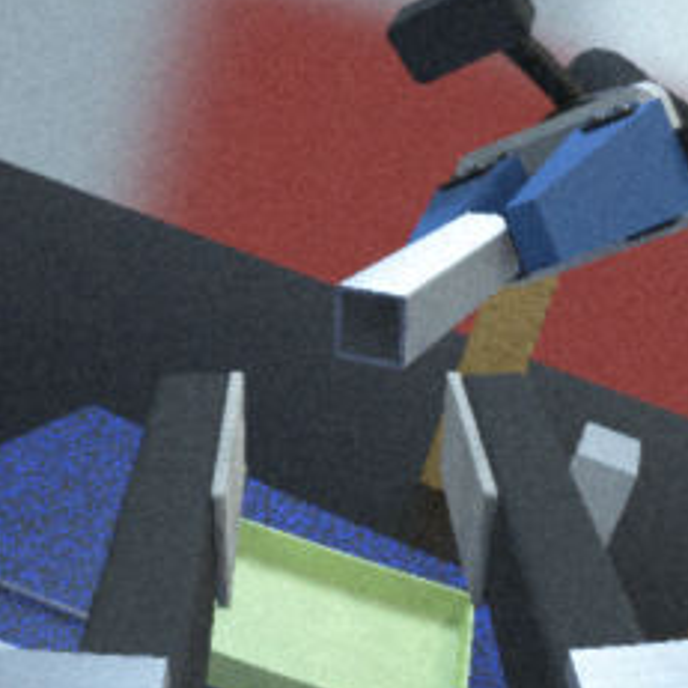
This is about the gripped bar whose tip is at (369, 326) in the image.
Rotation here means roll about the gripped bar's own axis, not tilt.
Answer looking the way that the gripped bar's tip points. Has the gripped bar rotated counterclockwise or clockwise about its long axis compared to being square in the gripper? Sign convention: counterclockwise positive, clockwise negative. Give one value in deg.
+26

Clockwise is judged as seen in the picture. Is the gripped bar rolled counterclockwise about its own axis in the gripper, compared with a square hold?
No

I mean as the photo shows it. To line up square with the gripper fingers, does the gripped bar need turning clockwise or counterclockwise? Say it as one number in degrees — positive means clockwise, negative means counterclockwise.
-26
